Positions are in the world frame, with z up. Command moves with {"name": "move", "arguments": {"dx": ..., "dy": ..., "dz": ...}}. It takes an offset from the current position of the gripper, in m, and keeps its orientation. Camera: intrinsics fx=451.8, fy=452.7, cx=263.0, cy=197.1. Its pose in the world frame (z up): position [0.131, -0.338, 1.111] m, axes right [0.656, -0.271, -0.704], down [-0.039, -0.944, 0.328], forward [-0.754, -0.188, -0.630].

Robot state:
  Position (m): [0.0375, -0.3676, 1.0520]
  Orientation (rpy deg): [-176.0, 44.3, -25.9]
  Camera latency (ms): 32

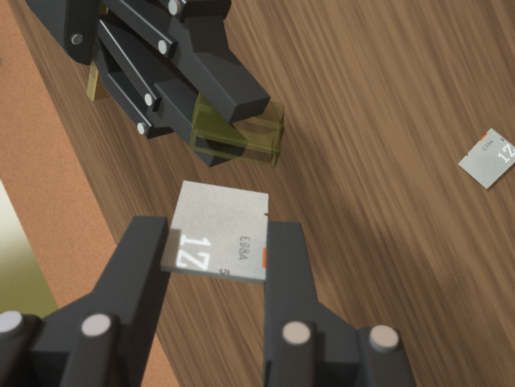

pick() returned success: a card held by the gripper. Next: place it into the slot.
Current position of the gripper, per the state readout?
[0.0375, -0.3676, 1.0520]
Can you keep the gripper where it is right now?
{"name": "move", "arguments": {"dx": 0.0000, "dy": 0.0000, "dz": 0.0000}}
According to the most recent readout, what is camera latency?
32 ms
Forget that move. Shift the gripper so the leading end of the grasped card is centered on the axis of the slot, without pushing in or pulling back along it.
{"name": "move", "arguments": {"dx": -0.0012, "dy": -0.0024, "dz": -0.0005}}
